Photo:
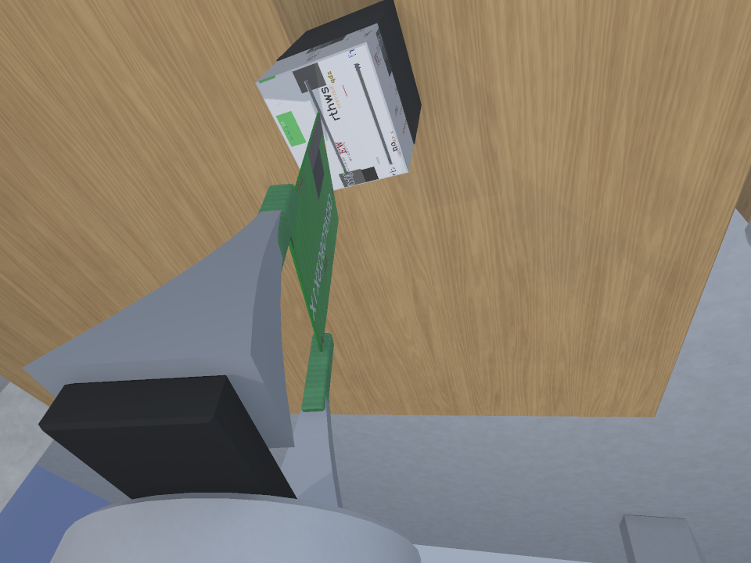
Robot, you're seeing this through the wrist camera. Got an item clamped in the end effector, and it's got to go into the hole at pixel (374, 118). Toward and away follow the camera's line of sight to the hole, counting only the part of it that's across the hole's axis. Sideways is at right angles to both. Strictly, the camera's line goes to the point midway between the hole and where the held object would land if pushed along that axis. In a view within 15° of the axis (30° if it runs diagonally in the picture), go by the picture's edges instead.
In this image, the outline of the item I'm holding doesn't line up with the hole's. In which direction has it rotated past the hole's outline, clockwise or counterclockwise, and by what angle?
Clockwise, 14°.
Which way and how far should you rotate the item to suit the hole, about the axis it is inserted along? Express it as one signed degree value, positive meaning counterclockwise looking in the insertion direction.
+14°
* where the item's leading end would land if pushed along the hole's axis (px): [346, 132]
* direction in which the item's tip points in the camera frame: [0.00, -0.67, 0.74]
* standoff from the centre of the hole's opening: 41.1 mm
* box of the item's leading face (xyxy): [318, 115, 338, 216]
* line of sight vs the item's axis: 27°
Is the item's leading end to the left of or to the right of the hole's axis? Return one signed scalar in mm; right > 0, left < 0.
-11.1
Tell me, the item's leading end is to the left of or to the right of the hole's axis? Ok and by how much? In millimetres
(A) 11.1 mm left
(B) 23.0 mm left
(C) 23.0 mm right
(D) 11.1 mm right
A
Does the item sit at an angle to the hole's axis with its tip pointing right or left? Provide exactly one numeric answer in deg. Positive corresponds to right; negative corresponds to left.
-7
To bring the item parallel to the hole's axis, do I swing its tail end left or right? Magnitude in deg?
left, 7°
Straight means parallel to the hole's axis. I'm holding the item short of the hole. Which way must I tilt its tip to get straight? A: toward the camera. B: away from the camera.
A
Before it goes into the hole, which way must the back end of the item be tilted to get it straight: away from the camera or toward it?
The back end must be tilted 6° away from the camera.
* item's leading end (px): [329, 170]
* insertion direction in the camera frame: [0.15, -0.70, 0.70]
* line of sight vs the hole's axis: 24°
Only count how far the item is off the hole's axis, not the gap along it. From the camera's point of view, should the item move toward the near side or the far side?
Toward the near side.
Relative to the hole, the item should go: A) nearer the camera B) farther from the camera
A
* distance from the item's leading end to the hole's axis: 17.9 mm
